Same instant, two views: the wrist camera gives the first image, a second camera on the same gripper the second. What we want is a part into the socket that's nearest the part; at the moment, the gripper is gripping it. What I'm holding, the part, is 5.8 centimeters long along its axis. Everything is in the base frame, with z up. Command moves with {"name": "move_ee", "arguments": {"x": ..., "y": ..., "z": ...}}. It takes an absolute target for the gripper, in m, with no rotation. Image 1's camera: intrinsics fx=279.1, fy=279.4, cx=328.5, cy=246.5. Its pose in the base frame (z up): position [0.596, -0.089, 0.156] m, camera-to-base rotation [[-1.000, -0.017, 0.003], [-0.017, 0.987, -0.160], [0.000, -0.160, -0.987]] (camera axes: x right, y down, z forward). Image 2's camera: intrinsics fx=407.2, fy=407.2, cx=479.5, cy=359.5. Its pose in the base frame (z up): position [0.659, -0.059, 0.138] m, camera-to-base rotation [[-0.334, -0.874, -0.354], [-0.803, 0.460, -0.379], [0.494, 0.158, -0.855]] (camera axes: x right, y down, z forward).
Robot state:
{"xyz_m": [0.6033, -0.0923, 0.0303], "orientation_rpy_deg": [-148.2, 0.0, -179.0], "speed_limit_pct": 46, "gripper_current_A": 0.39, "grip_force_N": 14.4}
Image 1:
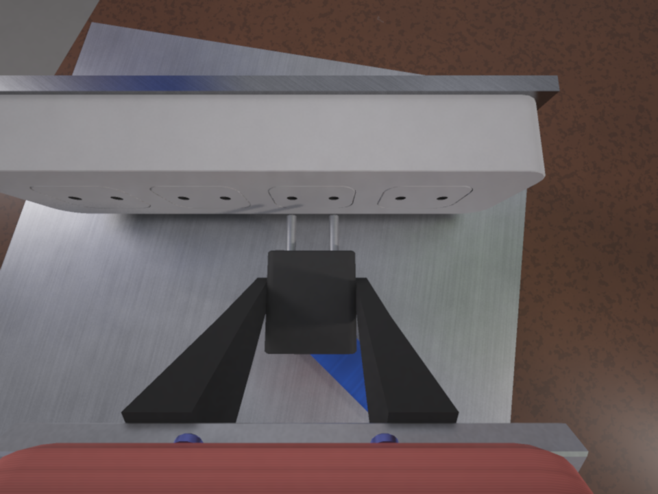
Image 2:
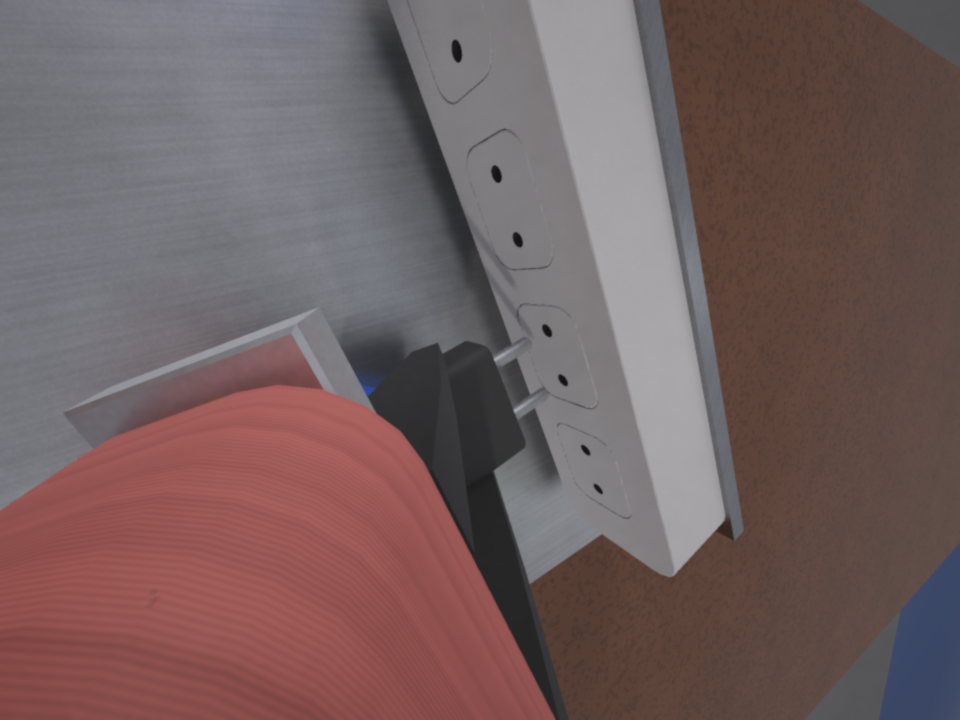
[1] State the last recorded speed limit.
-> 46%
